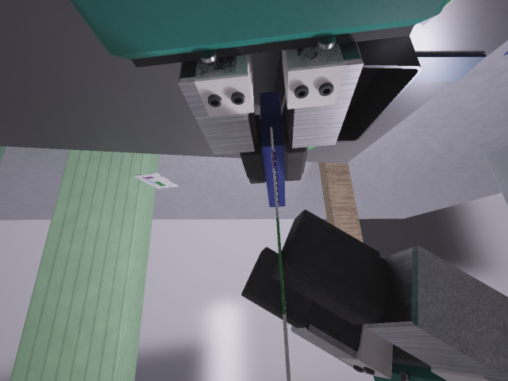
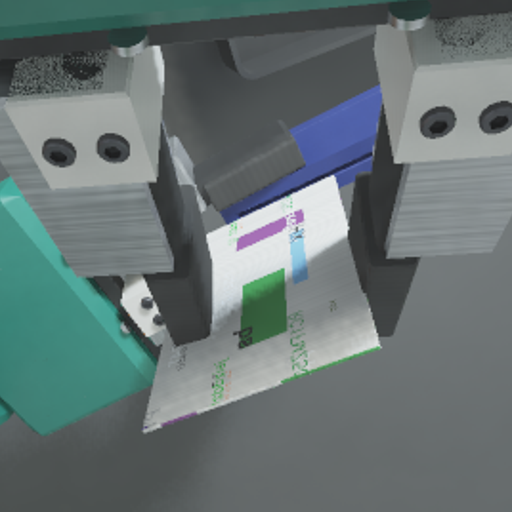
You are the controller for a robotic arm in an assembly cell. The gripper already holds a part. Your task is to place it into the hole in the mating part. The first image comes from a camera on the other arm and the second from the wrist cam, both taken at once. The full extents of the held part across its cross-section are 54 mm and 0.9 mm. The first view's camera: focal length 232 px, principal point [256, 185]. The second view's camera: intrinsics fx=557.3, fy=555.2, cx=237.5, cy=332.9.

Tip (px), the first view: [274, 165]
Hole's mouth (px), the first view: [275, 182]
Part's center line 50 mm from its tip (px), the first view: [281, 261]
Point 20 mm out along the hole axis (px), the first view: [277, 212]
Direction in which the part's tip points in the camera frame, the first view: [-0.01, -0.84, 0.54]
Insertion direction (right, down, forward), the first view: [-0.01, -0.84, 0.54]
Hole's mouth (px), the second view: [314, 181]
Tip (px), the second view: [256, 212]
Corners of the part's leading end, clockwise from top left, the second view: [189, 242], [329, 176], [330, 178], [190, 244]
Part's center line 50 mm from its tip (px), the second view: [255, 296]
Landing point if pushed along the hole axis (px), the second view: [257, 208]
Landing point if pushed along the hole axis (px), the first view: [274, 161]

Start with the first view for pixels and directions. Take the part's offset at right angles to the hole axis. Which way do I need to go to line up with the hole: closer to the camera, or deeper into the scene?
Deeper into the scene.

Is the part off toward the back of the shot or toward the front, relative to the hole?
Toward the front

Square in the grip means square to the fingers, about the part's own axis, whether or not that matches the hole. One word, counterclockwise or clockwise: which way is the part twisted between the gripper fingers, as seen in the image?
counterclockwise

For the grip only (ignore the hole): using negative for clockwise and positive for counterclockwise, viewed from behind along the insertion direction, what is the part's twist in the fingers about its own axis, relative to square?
23°
